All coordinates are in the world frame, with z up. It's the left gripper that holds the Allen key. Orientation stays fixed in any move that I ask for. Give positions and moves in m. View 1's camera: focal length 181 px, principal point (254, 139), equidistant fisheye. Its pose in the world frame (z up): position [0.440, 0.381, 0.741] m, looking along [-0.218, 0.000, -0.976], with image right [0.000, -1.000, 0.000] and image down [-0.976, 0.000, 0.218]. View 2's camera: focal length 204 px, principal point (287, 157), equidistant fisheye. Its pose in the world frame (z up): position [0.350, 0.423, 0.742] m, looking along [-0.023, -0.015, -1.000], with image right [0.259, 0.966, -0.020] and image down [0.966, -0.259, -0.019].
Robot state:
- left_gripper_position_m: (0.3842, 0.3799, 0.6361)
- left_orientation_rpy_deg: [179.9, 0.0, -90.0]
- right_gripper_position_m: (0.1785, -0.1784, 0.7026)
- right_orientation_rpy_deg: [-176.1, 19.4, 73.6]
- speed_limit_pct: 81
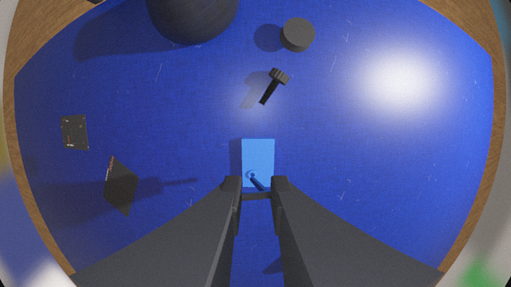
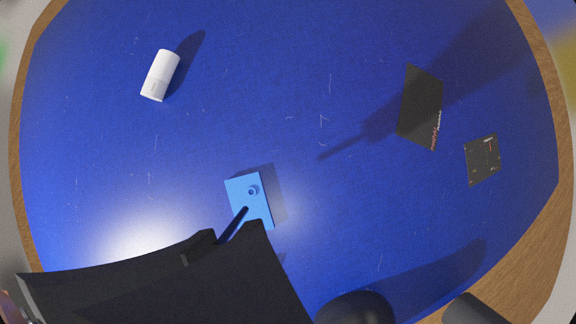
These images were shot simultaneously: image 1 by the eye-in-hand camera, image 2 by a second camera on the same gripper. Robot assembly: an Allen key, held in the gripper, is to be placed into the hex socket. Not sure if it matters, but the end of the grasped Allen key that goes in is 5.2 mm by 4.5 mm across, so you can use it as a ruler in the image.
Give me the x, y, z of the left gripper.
(0.3842, 0.3799, 0.6361)
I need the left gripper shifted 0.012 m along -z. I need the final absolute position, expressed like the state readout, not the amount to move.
(0.3842, 0.3799, 0.6241)
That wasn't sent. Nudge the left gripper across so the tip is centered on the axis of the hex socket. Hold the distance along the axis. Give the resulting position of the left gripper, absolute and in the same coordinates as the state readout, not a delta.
(0.3762, 0.3803, 0.6361)
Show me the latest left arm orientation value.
[179.9, 0.0, -90.0]
